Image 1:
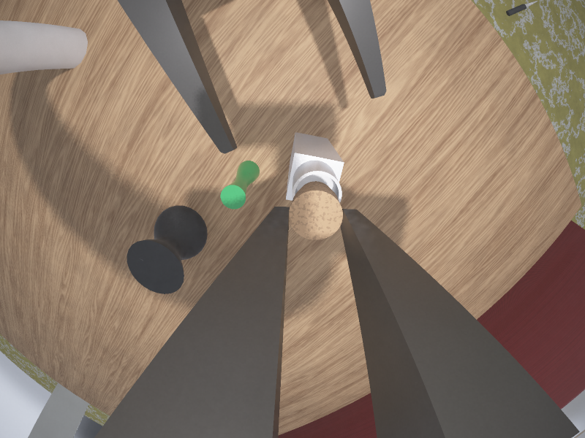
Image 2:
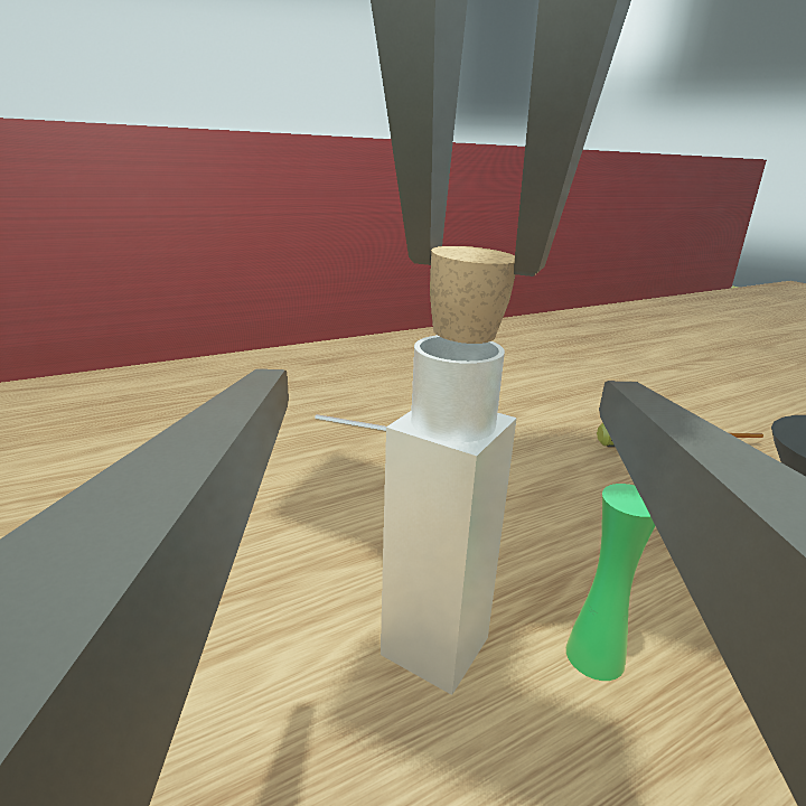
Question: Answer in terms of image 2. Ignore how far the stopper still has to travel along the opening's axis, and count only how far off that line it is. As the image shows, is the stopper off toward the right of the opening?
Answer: Yes

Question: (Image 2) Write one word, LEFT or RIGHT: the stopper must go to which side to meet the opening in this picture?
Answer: LEFT

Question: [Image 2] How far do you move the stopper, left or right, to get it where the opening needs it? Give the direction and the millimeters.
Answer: 1.2 mm left

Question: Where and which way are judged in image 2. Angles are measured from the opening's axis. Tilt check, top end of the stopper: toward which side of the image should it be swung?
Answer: Left

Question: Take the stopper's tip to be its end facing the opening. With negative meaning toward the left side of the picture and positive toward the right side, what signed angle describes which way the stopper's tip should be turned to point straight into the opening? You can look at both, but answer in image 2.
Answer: +3°

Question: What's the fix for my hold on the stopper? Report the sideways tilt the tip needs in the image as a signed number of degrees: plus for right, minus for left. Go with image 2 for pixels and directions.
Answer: 3°
